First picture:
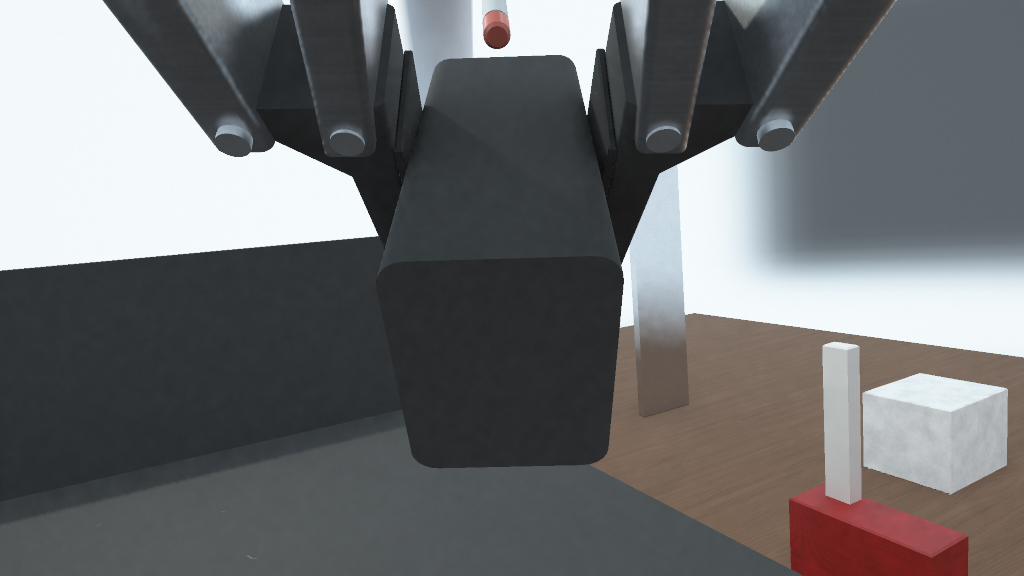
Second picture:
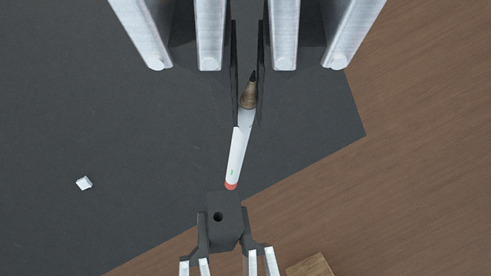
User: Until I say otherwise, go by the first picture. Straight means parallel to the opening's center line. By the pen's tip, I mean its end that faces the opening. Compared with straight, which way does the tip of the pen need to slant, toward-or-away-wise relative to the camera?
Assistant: Toward the camera

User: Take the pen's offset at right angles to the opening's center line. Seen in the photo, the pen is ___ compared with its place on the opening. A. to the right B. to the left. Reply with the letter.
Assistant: A

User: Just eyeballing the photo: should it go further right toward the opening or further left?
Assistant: It should go further left.

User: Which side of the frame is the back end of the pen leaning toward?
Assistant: Left

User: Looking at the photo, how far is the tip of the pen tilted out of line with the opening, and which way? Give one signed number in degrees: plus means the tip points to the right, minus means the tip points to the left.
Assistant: 3°
